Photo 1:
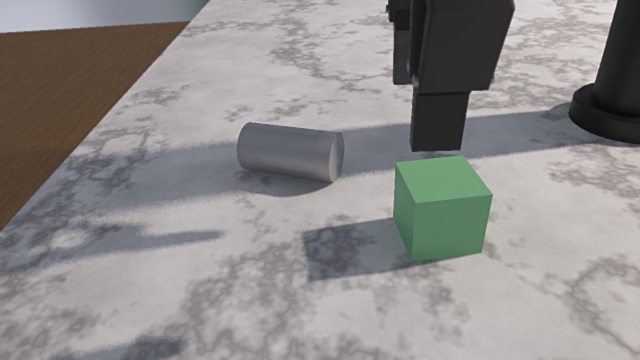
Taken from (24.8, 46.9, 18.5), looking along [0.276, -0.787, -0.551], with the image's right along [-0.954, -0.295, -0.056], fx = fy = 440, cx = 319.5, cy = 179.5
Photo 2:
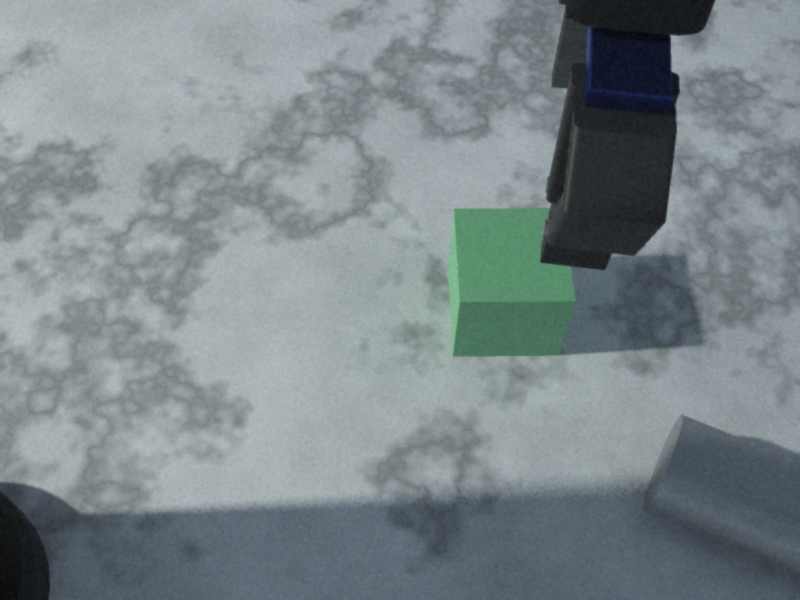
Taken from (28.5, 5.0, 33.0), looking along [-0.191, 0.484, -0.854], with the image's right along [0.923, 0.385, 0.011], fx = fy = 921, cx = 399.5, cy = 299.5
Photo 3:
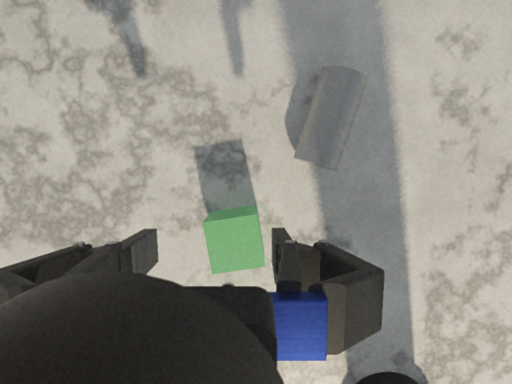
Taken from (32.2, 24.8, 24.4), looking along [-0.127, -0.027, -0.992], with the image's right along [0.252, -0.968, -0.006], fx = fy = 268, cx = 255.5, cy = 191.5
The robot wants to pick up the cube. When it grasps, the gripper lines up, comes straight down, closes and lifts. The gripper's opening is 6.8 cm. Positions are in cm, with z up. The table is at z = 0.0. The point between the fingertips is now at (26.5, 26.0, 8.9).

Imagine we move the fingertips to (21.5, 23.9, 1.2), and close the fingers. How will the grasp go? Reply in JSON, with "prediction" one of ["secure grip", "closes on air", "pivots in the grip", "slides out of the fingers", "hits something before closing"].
{"prediction": "closes on air"}
